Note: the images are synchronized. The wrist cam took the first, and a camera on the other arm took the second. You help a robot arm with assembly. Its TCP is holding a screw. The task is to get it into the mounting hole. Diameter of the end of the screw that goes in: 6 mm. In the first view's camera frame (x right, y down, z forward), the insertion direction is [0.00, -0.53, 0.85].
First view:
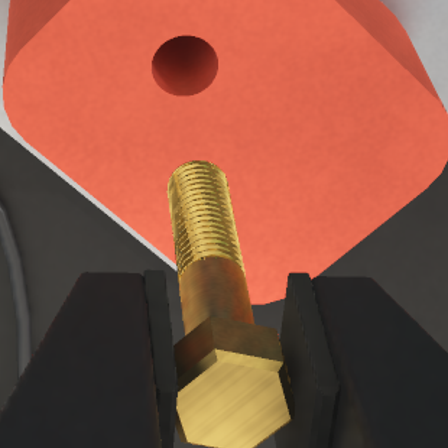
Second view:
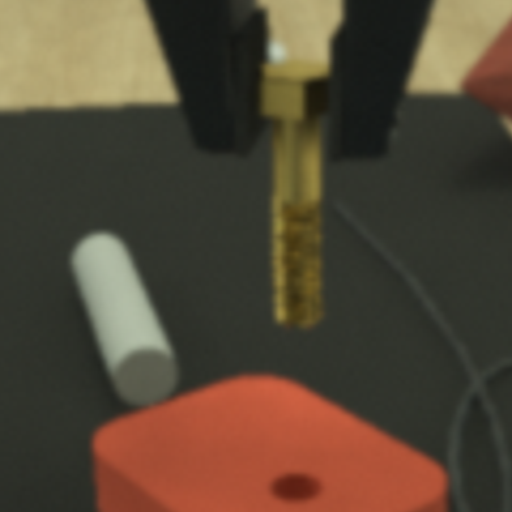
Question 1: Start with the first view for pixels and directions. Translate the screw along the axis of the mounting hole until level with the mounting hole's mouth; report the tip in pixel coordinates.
(178, 69)
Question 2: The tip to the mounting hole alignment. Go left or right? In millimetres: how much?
1 mm right
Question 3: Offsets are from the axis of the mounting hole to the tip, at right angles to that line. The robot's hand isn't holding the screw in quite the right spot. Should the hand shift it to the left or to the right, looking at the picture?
It should shift it to the right.
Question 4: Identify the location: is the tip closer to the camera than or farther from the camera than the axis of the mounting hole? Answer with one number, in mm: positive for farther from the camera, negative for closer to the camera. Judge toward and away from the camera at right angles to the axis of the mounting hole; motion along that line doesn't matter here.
0
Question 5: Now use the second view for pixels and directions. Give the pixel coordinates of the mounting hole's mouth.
(296, 487)
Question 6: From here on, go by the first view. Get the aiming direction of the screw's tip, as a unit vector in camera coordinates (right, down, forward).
[0.01, -0.53, 0.85]
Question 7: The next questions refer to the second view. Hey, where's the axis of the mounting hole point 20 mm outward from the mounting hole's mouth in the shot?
(293, 358)
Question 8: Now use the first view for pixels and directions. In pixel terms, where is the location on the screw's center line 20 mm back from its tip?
(215, 303)
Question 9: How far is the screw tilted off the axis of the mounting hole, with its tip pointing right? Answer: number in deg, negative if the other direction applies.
0.1
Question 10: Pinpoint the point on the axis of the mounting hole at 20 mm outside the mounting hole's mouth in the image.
(199, 152)
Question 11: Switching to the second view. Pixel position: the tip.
(298, 317)
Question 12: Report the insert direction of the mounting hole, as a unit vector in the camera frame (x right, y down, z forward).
[-0.01, 0.94, 0.33]
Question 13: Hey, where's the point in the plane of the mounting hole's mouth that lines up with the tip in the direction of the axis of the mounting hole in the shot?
(301, 486)
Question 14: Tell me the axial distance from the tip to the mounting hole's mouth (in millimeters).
26
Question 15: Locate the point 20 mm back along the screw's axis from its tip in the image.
(297, 174)
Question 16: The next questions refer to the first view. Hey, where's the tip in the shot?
(197, 185)
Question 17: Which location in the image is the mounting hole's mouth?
(184, 66)
